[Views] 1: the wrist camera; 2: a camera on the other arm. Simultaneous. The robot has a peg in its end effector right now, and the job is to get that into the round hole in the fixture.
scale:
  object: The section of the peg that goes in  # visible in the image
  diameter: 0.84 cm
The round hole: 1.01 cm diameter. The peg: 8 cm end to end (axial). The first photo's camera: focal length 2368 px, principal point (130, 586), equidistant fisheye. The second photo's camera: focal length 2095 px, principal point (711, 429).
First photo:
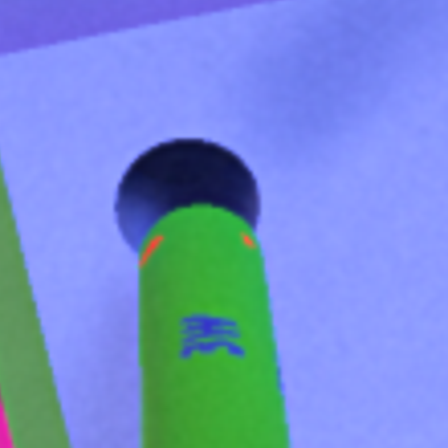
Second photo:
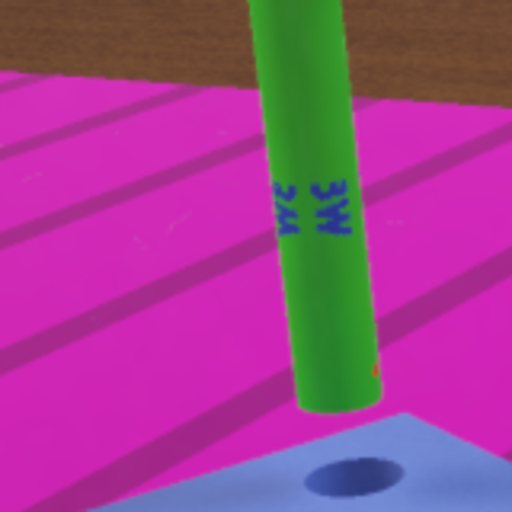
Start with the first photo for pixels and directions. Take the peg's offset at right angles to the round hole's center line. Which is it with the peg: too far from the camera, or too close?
Too far from the camera, 0.7 mm.

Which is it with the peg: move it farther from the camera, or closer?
Move it closer to the camera, 0.7 mm.

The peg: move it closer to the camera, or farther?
Closer
